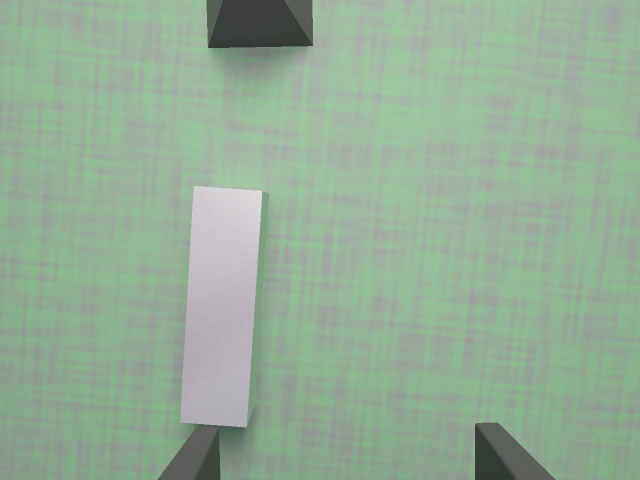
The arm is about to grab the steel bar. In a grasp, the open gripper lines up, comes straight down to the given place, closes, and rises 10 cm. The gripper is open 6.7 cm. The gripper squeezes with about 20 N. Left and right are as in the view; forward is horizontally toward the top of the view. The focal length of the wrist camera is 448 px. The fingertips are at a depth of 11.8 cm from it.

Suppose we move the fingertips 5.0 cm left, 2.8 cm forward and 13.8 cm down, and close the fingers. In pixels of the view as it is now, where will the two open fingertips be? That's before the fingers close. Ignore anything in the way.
[185, 284] and [303, 282]

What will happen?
It's held firmly, and lifts cleanly.

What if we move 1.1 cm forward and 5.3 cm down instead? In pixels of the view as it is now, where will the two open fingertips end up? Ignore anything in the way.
[251, 362] and [427, 359]

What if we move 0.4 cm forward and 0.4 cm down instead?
[223, 447] and [469, 443]
